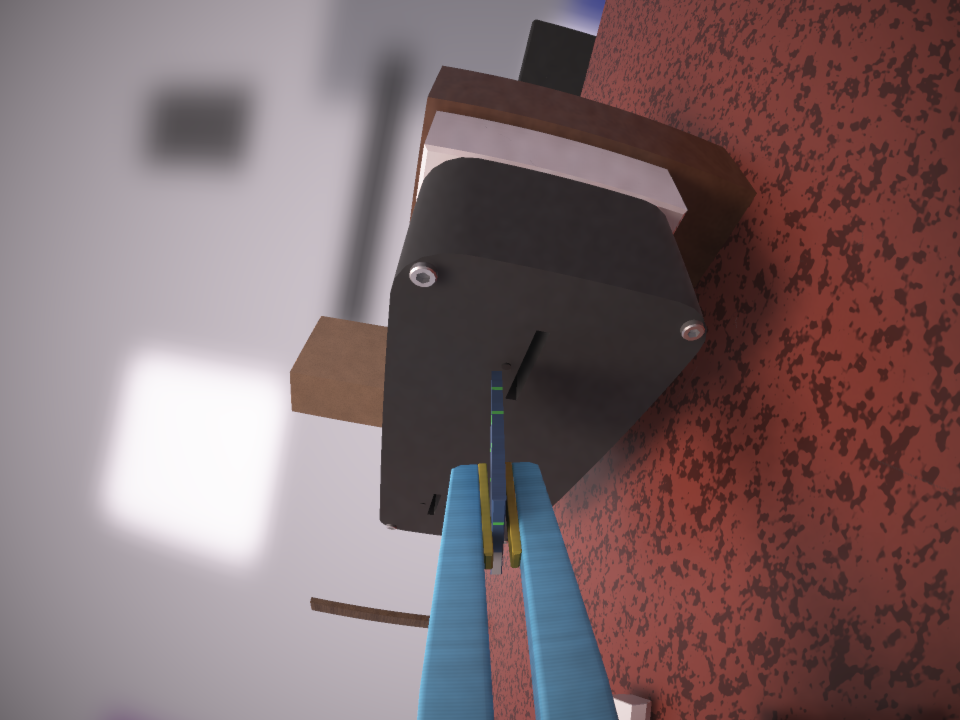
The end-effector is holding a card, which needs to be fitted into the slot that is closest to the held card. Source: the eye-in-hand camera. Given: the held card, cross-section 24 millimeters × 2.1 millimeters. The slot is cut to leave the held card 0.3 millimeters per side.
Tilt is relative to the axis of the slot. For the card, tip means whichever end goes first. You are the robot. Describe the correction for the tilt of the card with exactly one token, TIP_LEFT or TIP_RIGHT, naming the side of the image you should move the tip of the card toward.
TIP_RIGHT
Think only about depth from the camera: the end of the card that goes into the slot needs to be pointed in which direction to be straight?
Toward the camera
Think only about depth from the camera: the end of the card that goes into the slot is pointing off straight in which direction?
Away from the camera
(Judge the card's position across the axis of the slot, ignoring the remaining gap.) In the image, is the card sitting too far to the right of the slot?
No
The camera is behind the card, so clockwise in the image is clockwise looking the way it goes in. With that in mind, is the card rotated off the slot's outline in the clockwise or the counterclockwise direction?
It's rotated off in the counterclockwise direction.
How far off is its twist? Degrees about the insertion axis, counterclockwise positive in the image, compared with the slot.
+12
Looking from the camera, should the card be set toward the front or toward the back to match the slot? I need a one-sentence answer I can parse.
It should be set toward the front.
